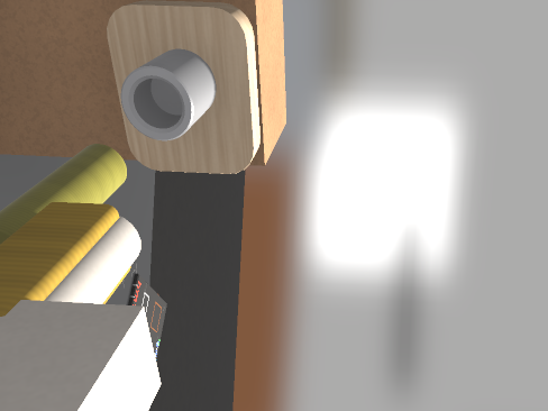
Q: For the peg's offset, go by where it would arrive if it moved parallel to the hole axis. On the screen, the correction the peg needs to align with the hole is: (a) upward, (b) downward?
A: (a) upward
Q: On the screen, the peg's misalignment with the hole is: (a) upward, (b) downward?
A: (b) downward
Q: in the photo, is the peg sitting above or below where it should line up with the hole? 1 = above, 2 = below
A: 2
